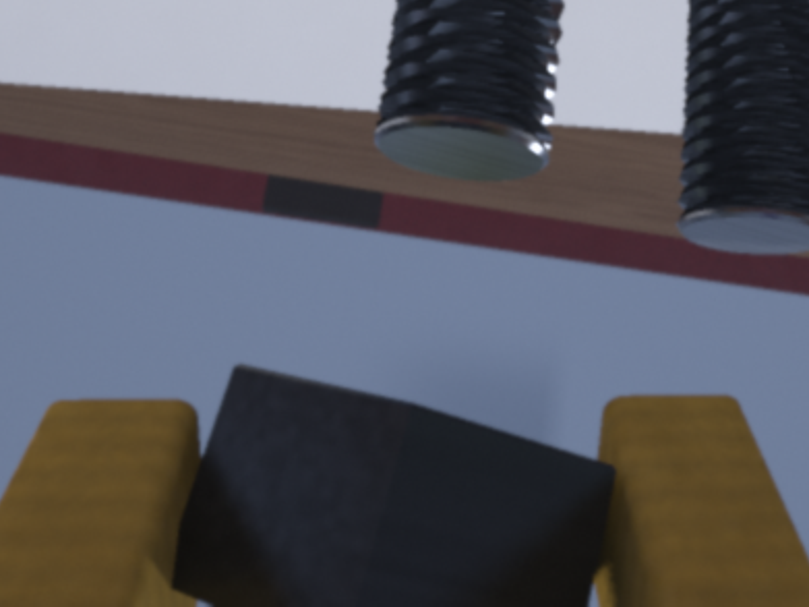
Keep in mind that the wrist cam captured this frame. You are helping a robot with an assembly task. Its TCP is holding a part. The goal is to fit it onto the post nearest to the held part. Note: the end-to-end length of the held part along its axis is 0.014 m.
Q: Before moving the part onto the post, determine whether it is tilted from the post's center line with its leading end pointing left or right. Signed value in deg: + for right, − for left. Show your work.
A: Leading end at [431, 421]
10 mm back along its center line: [390, 571]
If it were straight, that would be at [411, 575]
The difference has a component of 21.9 px left
At about 14.79 px/mm, that's 21.9 / 14.79 = 1.5 mm
Its tail end leans asin(1.5 / 10) = 9° that way, so its leading end points right
So: 9
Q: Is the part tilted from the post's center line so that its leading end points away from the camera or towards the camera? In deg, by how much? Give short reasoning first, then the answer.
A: If it were straight, the part would be seen about 87° from end-on
It's seen about 87° from end-on
Its tail end leans 87 - 87 = 0°
So: 0°
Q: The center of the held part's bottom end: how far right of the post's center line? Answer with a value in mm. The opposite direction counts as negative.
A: 0.3
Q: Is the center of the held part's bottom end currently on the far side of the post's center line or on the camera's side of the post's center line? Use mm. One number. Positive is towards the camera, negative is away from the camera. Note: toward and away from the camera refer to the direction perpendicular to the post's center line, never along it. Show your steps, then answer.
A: Leading end at [431, 421], post at [461, 156]
Gap along the axis ≈ 22.7 mm
Pushed straight on, it lands at [468, 122]
Its miss has a component of 34.1 px towards the camera
Scale that way ≈ 3.81 px/mm
Offset = 34.1 / 3.81 = 9.0 mm
So: 9.0
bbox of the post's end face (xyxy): [378, 127, 543, 181]
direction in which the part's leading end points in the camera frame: [0.25, -0.90, 0.35]
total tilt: 9°
